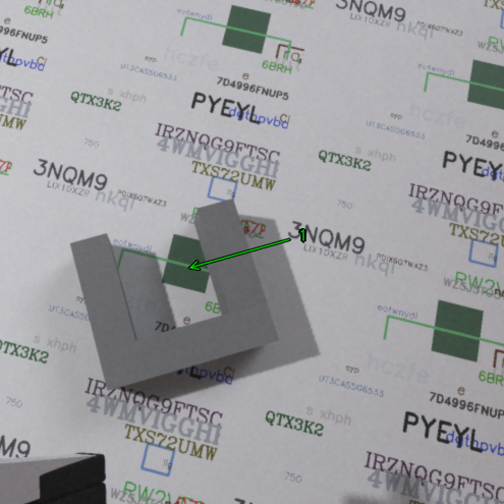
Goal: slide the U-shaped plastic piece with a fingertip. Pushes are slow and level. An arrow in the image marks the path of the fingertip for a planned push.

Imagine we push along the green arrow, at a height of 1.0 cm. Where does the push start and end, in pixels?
From (289, 239) to (190, 267)

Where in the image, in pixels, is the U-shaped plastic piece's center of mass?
(175, 306)

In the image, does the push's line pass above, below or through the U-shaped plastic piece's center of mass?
Above it

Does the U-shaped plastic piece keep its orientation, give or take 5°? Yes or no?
No
